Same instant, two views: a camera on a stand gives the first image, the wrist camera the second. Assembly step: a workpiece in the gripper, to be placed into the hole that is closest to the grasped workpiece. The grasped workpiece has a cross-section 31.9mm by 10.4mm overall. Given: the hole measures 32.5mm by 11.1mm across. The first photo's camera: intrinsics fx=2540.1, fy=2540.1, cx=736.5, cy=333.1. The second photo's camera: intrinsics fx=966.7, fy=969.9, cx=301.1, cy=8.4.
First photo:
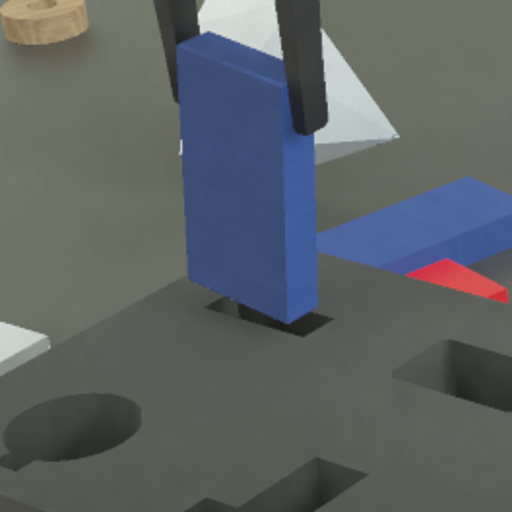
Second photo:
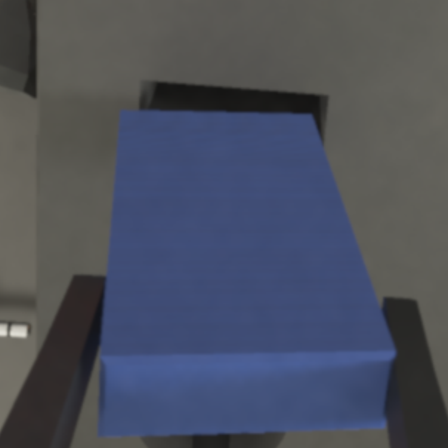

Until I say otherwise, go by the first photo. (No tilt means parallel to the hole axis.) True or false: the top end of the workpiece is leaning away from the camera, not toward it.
False
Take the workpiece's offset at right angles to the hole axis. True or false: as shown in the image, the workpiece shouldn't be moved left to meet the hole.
True
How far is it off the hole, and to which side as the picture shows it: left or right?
3.1 mm to the left
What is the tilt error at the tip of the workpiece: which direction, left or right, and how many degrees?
Left, 6°
